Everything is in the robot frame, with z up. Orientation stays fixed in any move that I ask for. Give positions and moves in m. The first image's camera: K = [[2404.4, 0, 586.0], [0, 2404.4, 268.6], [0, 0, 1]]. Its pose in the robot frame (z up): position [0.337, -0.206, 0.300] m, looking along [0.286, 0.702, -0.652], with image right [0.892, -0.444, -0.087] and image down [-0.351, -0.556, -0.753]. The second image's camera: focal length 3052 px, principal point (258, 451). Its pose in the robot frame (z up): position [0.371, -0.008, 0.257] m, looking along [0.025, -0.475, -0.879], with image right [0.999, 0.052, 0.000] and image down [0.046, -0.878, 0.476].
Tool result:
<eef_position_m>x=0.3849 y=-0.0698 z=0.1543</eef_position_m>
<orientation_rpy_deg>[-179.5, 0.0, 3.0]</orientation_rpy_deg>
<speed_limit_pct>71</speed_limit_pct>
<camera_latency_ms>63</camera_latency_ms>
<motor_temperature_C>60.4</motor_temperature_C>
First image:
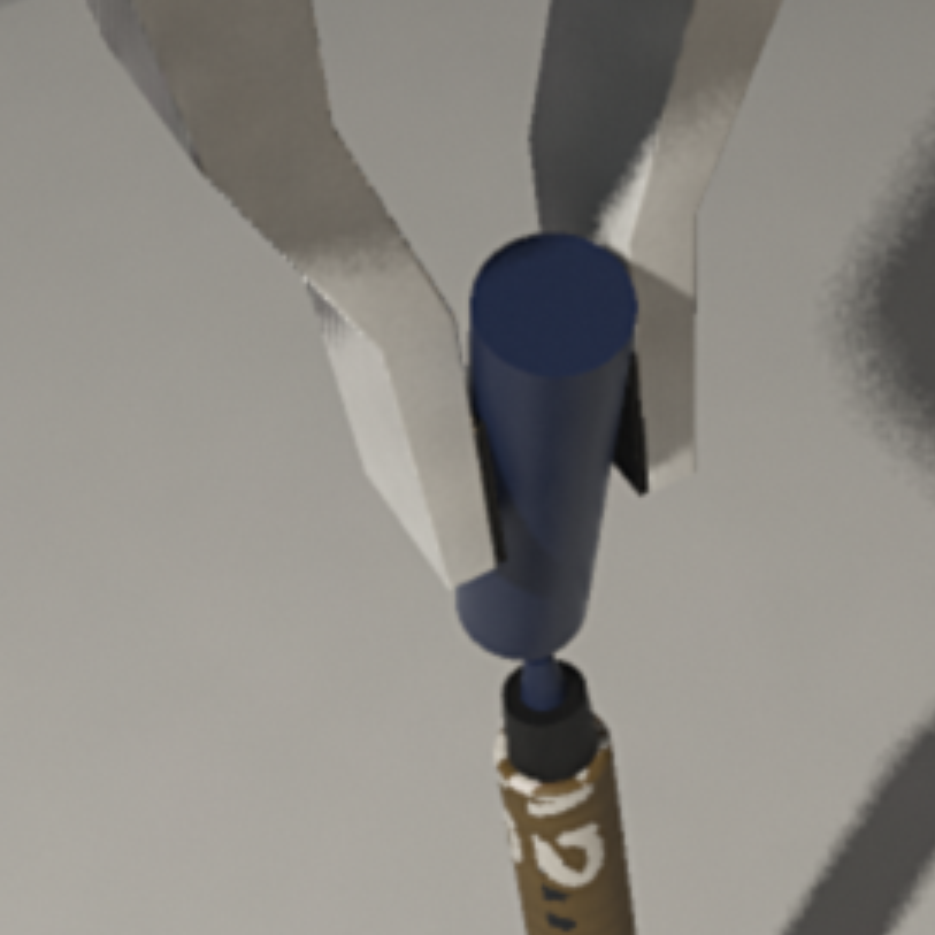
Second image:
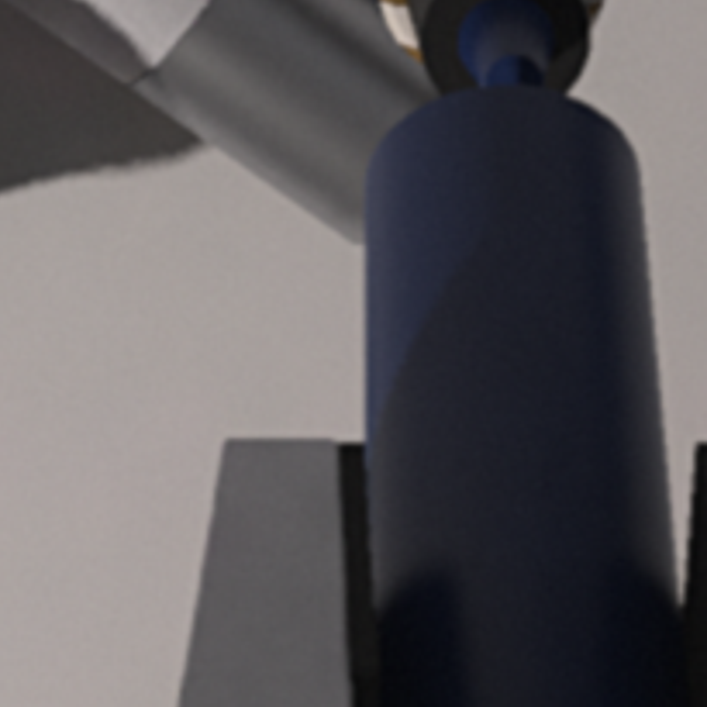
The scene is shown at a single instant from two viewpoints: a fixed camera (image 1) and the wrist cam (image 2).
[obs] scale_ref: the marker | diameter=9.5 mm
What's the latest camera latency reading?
63 ms
